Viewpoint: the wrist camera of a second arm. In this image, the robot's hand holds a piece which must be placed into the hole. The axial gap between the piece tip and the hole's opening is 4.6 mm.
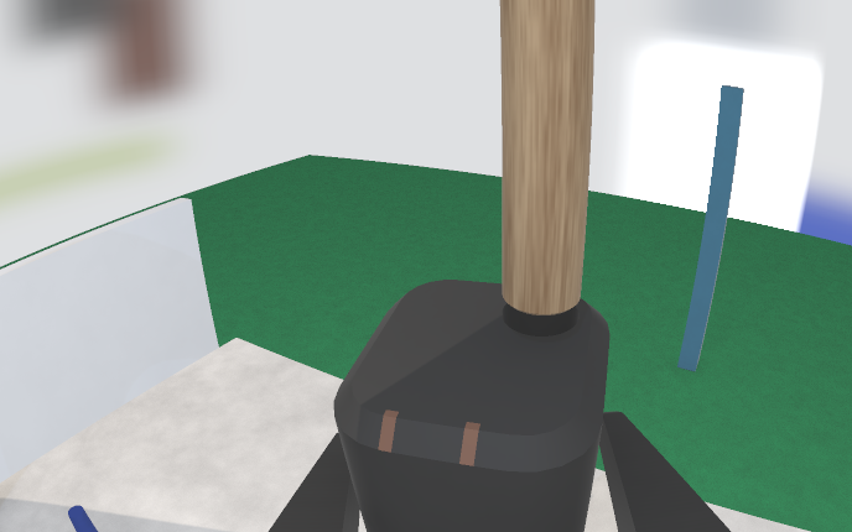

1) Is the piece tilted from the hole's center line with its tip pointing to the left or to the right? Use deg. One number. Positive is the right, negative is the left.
-1.0
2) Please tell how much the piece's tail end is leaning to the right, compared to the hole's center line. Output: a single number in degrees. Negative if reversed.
1.0
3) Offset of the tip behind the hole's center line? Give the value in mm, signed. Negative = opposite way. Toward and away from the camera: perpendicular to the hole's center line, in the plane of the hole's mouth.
-3.5
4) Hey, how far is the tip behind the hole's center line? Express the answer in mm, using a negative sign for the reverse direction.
-3.5
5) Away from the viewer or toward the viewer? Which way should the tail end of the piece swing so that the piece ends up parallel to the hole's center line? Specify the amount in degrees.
toward, 1.7 deg
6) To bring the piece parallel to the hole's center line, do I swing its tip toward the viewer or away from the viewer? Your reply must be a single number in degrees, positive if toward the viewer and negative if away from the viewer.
-1.7
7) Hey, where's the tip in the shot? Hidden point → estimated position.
[541, 296]
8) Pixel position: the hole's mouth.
[540, 313]
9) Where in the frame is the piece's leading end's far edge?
[541, 280]
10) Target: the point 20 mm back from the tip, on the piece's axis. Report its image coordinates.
[546, 118]
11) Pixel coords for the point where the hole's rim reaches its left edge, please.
[501, 312]
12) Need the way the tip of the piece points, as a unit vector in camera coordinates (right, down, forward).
[0.04, 0.85, 0.53]
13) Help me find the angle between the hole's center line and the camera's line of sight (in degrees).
56.5 deg
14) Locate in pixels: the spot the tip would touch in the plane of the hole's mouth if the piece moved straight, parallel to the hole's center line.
[540, 330]
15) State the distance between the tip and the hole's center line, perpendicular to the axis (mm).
3.5 mm
